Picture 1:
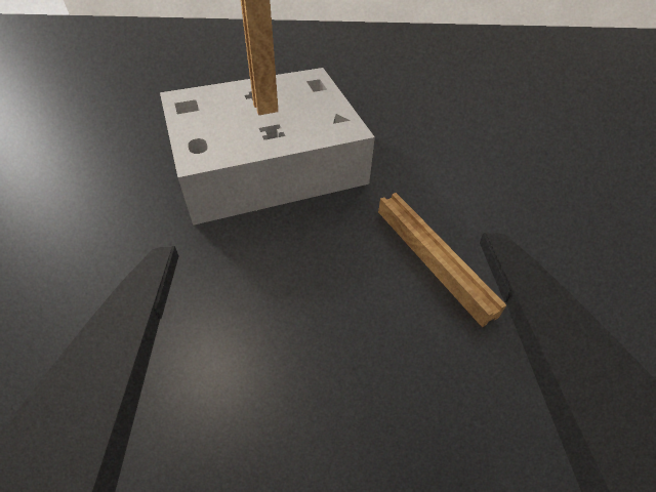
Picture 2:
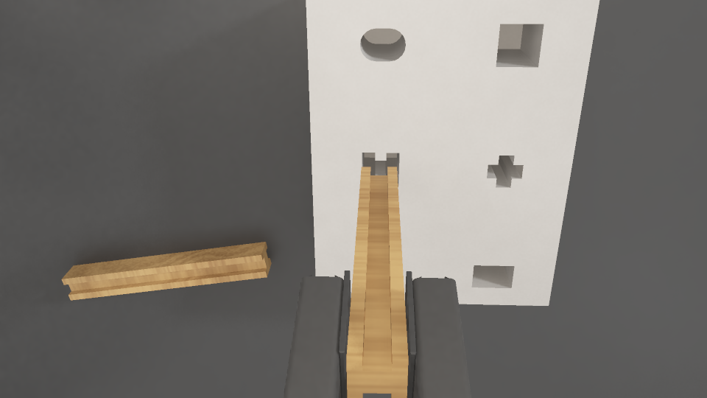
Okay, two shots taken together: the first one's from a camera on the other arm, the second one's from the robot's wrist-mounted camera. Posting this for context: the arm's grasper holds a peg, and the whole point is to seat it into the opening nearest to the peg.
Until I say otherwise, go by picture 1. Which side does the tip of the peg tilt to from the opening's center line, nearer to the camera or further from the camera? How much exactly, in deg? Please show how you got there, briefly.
Tip at (265, 108)
30 mm back along its center line: (259, 45)
If it were straight, that would be at (259, 45)
The difference has a component of 0.0 px nearer to the camera
At about 1.03 px/mm, that's 0.0 / 1.03 = 0.0 mm
Its rear end leans asin(0.0 / 30) = 0° that way
Answer: 0 deg
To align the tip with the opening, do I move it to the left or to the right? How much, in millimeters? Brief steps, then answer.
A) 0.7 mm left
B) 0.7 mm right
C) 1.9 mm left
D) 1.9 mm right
Tip at (265, 108), opening at (271, 132)
Gap along the axis ≈ 14.1 mm
Pushed straight in, it lands at (268, 133)
Its miss has a component of 3.7 px to the left
Scale that way ≈ 1.98 px/mm
Offset = 3.7 / 1.98 = 1.9 mm
Answer: D
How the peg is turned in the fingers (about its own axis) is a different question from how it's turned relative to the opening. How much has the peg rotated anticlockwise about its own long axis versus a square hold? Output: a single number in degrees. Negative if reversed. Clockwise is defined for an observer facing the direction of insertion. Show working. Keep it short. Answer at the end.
Across its tip, its midline runs from (255, 110) to (275, 106)
Square in the fingers, that would run from (255, 110) to (275, 106)
So it's rolled about 0°
Answer: 0
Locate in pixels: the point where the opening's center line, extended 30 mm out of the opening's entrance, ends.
(266, 76)
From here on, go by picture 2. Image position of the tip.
(378, 183)
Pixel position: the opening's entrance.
(380, 170)
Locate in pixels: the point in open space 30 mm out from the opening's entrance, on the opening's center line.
(380, 215)
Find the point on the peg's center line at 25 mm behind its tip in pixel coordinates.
(378, 225)
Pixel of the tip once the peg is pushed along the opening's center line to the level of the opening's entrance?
(379, 163)
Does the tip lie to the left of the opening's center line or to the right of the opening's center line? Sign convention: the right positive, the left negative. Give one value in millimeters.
-0.4
